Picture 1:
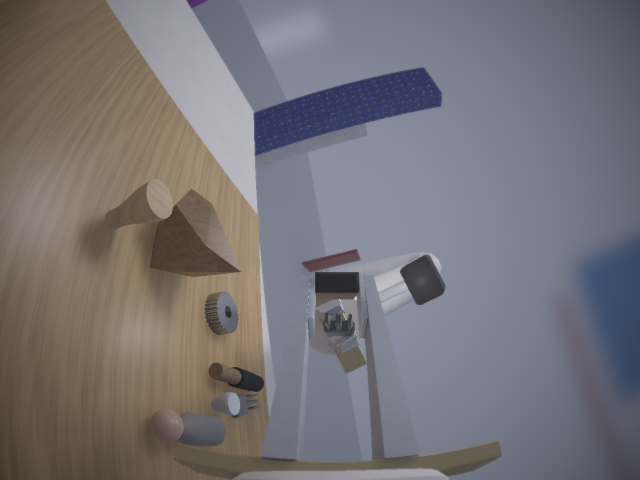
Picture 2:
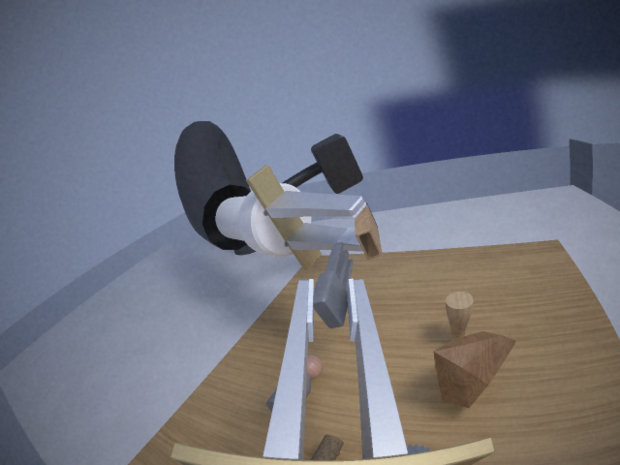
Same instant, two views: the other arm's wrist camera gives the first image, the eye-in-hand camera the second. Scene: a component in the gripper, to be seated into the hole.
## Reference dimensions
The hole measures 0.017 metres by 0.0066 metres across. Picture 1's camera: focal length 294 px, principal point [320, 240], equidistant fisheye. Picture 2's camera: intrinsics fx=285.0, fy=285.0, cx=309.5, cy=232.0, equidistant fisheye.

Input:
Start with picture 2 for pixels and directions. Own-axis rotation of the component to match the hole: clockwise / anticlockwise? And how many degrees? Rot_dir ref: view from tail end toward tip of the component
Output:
clockwise, 3°
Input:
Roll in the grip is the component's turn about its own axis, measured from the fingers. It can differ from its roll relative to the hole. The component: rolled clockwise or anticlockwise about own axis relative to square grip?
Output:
anticlockwise
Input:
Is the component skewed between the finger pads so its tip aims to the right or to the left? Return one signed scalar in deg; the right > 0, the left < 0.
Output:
13
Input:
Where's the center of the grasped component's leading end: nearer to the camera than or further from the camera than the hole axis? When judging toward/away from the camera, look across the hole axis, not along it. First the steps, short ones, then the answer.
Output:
Tip at [343, 252], hole at [369, 245]
Gap along the axis ≈ 1.0 mm
Pushed straight in, it lands at [343, 251]
Its miss has a component of 5.0 px further from the camera
Scale that way ≈ 1.4 px/mm
Offset = 5.0 / 1.4 = 3.6 mm
So: further
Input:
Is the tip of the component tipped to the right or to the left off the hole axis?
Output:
right
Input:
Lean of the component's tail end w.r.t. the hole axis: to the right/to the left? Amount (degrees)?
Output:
left, 8°
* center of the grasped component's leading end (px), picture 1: [338, 318]
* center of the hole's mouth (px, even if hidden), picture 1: [335, 291]
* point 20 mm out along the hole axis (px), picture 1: [334, 295]
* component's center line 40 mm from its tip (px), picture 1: [339, 328]
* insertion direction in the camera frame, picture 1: [-0.03, -0.30, -0.95]
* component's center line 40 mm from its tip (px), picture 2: [330, 303]
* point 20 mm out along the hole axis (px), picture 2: [371, 268]
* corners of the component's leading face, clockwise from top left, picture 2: [333, 244], [342, 241], [353, 260], [344, 263]
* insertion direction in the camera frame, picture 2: [0.11, -0.55, 0.83]
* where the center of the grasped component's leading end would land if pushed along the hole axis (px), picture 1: [338, 318]
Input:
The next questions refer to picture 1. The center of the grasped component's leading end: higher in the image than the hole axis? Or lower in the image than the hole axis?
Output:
lower
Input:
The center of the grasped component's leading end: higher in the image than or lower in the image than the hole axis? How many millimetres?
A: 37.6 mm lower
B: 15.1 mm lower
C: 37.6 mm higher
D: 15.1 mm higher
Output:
B
